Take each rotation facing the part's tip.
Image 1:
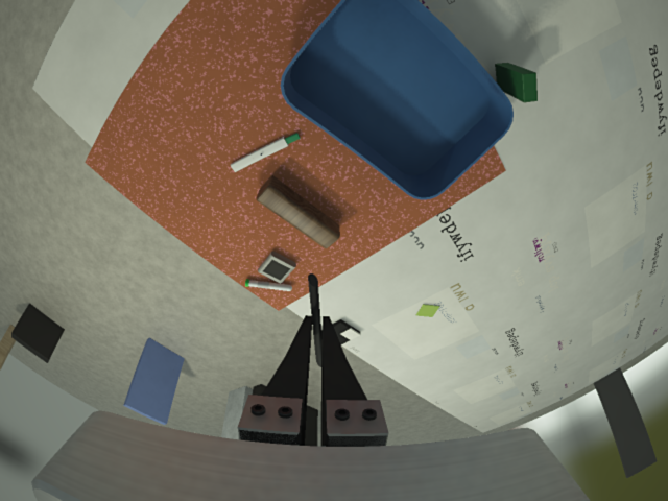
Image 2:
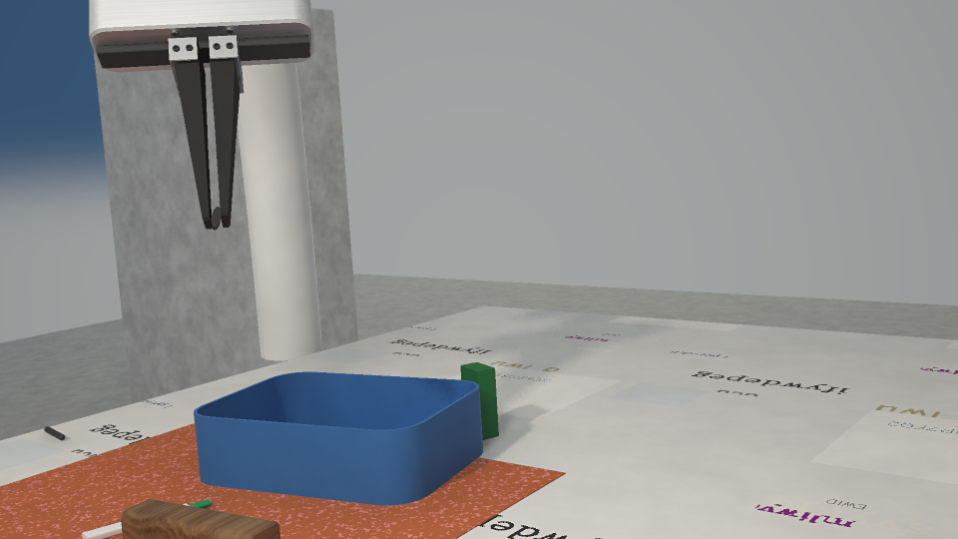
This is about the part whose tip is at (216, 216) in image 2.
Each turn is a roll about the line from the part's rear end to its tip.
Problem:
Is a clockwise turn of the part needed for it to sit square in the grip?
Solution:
No
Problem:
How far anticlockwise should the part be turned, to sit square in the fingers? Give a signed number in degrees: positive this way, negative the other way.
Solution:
16
